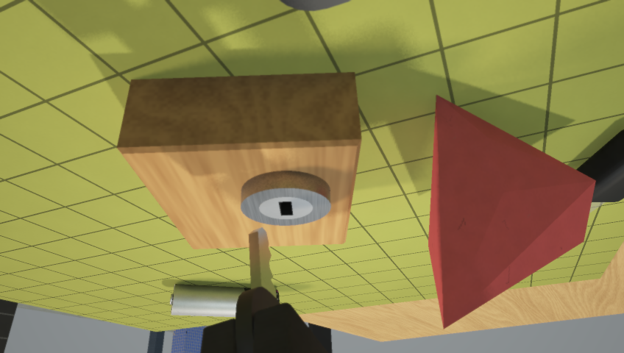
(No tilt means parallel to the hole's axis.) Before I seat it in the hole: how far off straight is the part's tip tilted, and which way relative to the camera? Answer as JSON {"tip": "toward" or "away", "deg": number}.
{"tip": "away", "deg": 14}
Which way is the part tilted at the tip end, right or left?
Left
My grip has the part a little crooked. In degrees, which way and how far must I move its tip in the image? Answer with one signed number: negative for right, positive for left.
-5°
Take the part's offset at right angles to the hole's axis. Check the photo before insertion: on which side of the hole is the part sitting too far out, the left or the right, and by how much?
The left, 6.8 mm
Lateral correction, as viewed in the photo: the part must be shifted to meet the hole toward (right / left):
Right
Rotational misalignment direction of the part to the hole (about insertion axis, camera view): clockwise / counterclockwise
counterclockwise
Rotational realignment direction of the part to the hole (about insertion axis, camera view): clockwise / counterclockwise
clockwise
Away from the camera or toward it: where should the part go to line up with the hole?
Toward it
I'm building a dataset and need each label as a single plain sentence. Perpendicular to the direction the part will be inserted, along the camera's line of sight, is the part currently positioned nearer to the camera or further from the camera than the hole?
It is positioned further from the camera.
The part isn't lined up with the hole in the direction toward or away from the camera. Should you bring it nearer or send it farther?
Nearer
